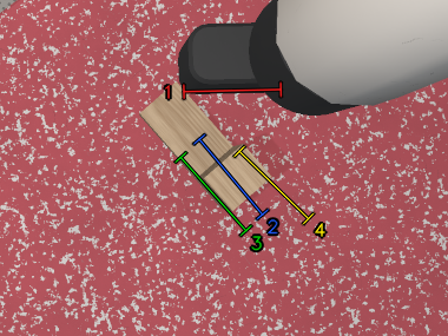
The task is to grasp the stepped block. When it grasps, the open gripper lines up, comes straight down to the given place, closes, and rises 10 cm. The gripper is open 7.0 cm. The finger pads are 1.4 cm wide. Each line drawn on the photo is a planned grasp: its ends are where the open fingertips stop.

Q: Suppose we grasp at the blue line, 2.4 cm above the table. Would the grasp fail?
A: No
